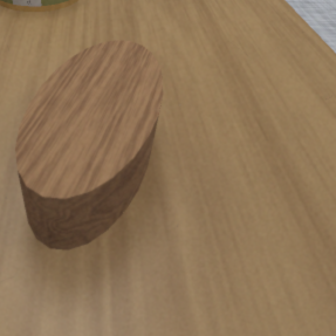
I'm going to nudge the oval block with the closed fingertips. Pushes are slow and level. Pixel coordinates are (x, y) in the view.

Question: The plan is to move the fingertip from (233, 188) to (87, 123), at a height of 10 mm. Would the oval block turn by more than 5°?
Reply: Yes
